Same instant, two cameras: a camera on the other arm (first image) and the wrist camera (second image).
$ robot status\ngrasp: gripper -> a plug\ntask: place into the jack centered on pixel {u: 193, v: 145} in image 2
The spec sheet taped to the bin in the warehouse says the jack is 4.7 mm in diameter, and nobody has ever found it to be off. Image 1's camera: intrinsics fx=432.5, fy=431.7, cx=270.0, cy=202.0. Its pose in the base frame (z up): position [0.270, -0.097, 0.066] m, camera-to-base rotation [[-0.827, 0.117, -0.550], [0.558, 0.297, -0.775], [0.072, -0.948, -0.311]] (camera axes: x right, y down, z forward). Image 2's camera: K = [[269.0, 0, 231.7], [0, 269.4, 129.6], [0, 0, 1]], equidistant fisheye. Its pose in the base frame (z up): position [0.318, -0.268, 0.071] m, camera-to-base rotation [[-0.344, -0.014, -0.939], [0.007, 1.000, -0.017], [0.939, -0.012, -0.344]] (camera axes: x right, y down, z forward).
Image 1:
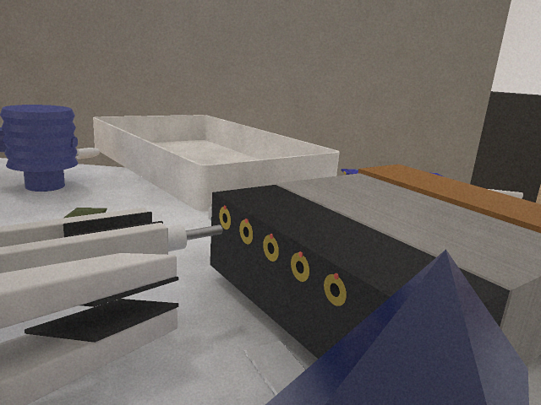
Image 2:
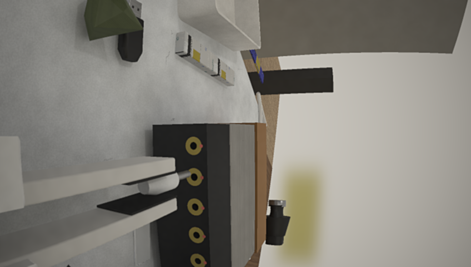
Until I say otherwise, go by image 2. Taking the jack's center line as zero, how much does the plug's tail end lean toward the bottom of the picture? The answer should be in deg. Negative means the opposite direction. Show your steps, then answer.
Leading end at (188, 173)
30 mm back along its center line: (156, 183)
If it were straight, that would be at (156, 183)
The difference has a component of 0.0 px toward the top of the picture
At about 2.17 px/mm, that's 0.0 / 2.17 = 0.0 mm
Its tail end leans asin(0.0 / 30) = 0° that way
Answer: 0
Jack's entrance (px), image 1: (225, 218)
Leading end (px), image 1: (221, 229)
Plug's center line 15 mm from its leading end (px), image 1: (188, 235)
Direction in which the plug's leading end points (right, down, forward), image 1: [0.82, -0.12, 0.56]
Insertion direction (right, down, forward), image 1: [0.82, -0.12, 0.56]
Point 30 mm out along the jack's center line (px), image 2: (164, 149)
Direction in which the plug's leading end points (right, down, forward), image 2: [0.34, 0.00, 0.94]
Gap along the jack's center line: 10.1 mm
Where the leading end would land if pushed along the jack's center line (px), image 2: (196, 171)
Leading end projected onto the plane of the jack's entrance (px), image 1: (241, 225)
